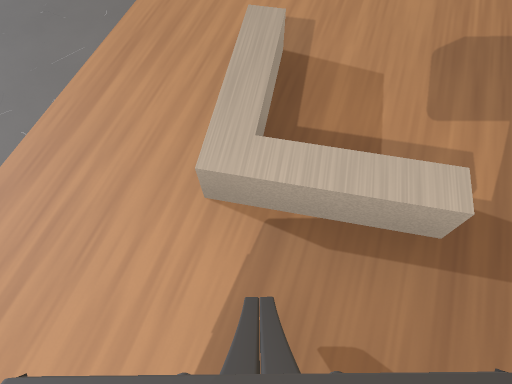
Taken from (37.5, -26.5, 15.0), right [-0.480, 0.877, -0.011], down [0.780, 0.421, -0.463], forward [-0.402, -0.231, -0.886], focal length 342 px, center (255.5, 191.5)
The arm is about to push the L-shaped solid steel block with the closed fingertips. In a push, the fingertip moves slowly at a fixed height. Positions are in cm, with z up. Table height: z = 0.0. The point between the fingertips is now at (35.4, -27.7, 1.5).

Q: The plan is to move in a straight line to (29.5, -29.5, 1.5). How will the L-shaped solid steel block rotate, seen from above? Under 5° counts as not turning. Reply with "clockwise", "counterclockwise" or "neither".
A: neither

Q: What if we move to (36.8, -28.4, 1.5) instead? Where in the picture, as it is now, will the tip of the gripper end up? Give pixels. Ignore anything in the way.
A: (225, 325)

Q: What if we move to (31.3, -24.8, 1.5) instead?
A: (367, 244)

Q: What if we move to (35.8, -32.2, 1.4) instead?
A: (158, 256)
